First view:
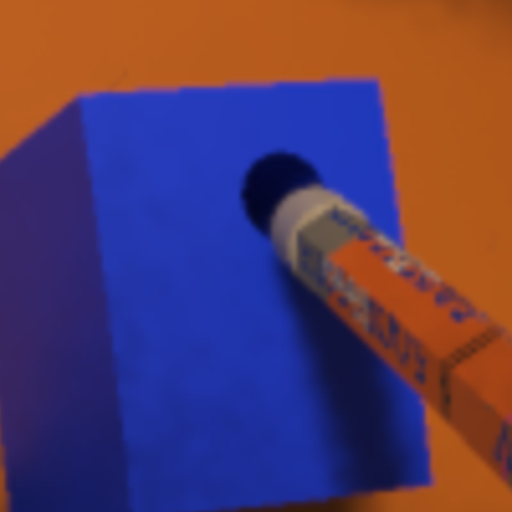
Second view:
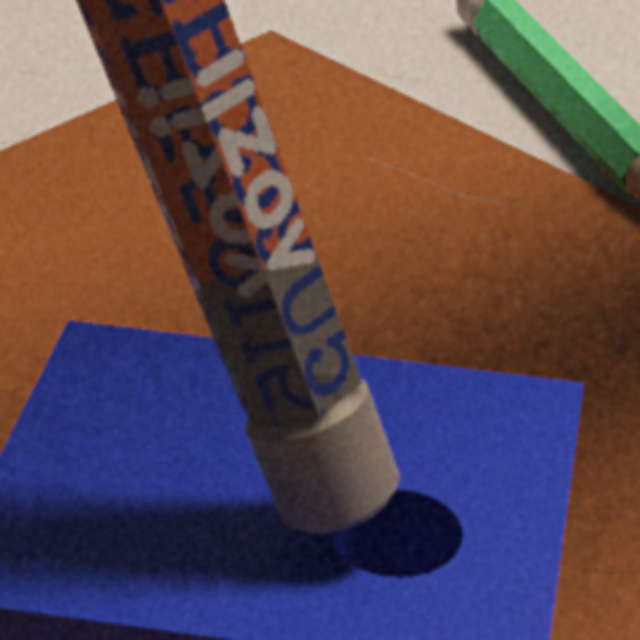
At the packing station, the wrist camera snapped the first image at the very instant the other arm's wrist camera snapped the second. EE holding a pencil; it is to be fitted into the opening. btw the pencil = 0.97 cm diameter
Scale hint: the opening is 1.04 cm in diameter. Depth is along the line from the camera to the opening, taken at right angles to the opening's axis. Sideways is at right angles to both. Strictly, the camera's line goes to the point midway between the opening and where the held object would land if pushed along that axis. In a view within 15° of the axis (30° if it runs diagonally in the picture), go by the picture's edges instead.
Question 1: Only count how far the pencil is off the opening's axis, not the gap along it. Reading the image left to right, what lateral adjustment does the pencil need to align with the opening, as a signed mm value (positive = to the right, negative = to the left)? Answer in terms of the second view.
+4 mm

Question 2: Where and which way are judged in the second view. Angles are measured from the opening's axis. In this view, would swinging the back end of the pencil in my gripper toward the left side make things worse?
Yes

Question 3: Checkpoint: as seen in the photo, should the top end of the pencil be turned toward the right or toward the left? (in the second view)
right

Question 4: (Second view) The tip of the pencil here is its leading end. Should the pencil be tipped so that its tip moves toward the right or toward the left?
Its tip should move toward the left.

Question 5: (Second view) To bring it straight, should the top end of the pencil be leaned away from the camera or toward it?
Lean it 12.3 degrees toward the camera.

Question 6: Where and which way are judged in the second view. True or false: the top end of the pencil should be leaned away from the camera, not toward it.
False

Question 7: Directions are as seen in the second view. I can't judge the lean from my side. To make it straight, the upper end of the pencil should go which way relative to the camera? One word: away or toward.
toward

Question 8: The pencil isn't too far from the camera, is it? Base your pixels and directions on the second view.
No, it isn't.

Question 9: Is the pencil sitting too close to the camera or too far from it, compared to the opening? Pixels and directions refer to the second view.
Too close
